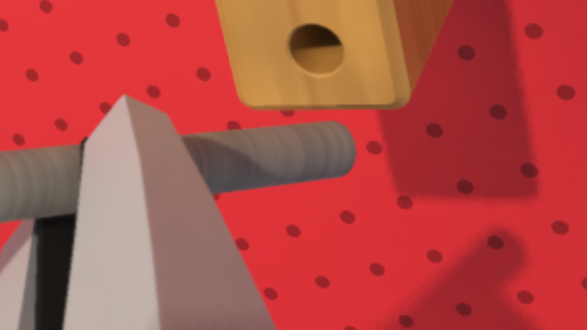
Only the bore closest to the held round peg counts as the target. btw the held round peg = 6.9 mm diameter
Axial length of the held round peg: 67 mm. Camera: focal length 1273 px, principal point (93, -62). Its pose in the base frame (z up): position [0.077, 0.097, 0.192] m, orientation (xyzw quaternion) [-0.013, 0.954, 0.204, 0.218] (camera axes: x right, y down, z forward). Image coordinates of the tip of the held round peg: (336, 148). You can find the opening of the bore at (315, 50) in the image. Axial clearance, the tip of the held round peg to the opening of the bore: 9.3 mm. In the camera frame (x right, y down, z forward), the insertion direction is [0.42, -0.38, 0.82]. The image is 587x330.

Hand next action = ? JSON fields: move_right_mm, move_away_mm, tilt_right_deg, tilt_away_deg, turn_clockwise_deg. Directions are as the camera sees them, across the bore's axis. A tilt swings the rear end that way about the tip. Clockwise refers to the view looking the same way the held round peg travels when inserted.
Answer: {"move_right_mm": -8.1, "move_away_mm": -5.0, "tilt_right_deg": 33, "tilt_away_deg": 7, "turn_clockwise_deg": 0}
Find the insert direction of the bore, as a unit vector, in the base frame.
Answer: [0.00, 0.00, -1.00]
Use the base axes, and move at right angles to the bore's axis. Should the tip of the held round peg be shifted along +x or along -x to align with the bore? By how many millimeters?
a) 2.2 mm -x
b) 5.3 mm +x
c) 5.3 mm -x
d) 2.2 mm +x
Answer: b
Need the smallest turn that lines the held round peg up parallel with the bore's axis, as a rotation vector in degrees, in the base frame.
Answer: [-19, -28, 0]
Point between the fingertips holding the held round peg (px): (81, 174)
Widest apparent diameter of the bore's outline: 57 px
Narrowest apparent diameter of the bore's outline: 47 px
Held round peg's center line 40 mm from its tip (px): (77, 178)
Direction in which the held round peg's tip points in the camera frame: [0.78, 0.03, 0.62]
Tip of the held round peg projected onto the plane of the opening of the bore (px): (355, 111)
